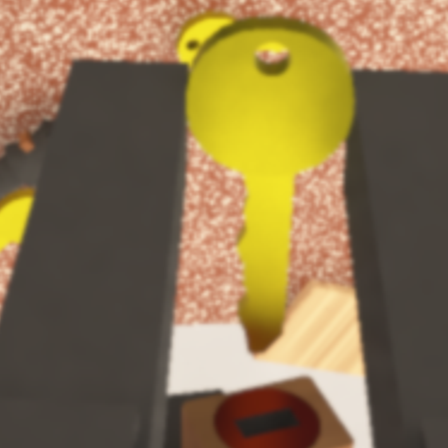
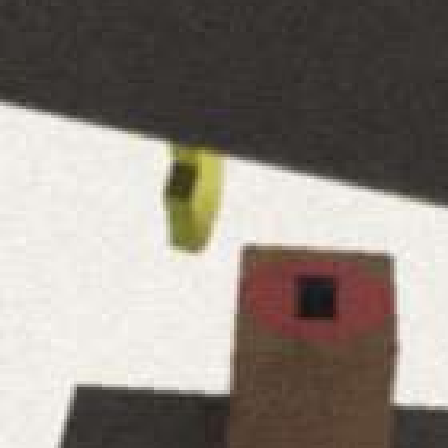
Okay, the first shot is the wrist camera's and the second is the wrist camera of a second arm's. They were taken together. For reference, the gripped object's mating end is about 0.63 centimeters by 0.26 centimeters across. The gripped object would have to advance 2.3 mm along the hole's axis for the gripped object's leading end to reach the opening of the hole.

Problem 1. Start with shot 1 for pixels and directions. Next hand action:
Twist the gripped object 23° counterclockwise, as seen from its rear end. Move the gripped object 2 mm right and 11 mm towards the camera. Then push it straight in.
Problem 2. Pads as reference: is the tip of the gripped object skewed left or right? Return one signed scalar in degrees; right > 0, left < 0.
0
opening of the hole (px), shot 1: (267, 423)
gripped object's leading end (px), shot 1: (255, 346)
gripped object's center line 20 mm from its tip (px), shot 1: (263, 205)
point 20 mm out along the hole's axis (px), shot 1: (275, 277)
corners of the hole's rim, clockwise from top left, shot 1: (233, 420), (289, 407), (301, 425), (244, 439)
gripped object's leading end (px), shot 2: (188, 246)
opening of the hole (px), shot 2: (316, 297)
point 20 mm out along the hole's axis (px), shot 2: (336, 60)
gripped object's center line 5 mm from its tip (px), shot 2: (190, 190)
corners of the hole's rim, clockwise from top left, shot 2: (296, 274), (336, 277), (336, 322), (294, 319)
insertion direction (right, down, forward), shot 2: [-0.01, 0.82, 0.57]
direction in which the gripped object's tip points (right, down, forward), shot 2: [-0.02, 0.83, 0.56]
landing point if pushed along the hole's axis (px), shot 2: (187, 272)
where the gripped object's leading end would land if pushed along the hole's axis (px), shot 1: (254, 362)
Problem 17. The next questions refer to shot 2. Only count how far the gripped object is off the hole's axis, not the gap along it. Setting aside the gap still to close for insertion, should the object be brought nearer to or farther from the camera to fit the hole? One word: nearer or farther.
nearer
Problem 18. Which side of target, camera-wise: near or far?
Far.
